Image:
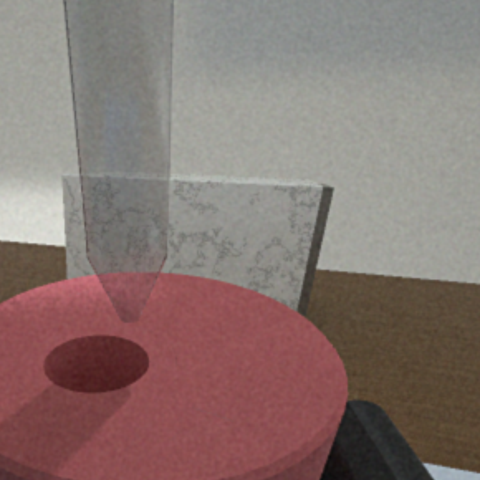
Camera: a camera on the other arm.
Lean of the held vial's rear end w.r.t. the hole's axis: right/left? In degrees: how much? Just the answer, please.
left, 1 degree
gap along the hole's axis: 5 mm

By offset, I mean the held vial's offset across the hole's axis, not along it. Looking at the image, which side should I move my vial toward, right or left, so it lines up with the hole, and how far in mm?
Left, 4 mm
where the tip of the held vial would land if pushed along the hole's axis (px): (130, 355)
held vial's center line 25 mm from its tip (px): (120, 40)
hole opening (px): (96, 361)
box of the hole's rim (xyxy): [43, 335, 149, 393]

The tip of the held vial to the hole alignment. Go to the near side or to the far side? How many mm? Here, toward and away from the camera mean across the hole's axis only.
near side, 1 mm

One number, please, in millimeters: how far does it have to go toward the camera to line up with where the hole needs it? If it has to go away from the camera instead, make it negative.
+1 mm
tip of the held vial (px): (129, 318)
